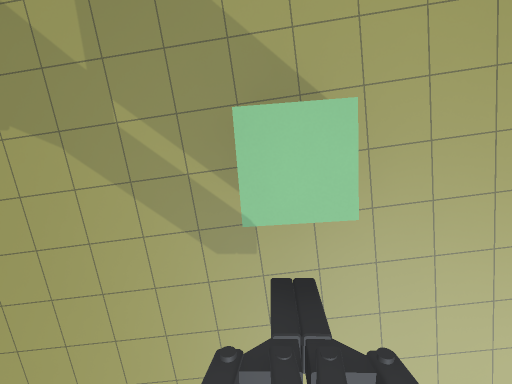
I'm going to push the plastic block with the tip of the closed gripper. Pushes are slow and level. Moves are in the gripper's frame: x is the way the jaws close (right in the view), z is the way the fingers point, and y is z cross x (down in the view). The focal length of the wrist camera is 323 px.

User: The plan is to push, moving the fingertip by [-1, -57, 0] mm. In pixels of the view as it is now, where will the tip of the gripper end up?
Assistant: [292, 155]

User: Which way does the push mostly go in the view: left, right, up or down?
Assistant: up

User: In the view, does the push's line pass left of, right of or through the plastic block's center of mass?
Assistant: Through it

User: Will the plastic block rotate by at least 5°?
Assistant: No.
